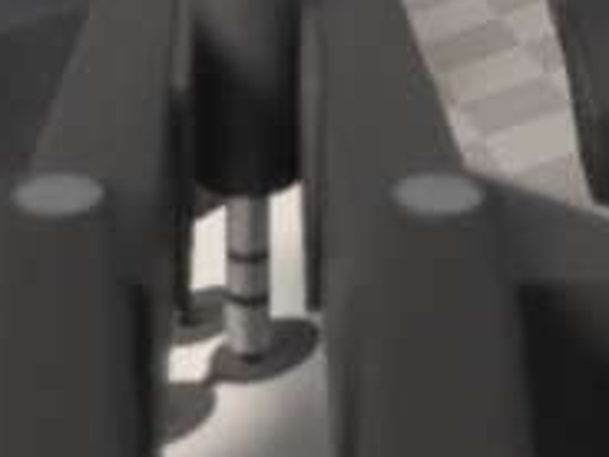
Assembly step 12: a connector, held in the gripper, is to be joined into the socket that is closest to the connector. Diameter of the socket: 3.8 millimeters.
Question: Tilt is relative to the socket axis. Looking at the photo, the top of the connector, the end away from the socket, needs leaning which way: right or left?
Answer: left

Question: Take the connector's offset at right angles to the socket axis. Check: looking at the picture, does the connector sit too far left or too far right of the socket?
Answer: Too far left

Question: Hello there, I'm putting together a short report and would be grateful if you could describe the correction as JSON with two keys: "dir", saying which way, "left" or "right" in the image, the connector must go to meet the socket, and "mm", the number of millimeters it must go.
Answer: {"dir": "right", "mm": 1}

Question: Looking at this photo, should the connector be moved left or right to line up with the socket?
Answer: It should be moved right.

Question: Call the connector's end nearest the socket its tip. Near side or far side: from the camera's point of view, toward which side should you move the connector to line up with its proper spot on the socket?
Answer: Far side

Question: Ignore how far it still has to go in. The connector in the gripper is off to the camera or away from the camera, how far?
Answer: To the camera, 3 mm.

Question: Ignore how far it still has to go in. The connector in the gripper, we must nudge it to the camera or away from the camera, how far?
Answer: Away from the camera, 3 mm.
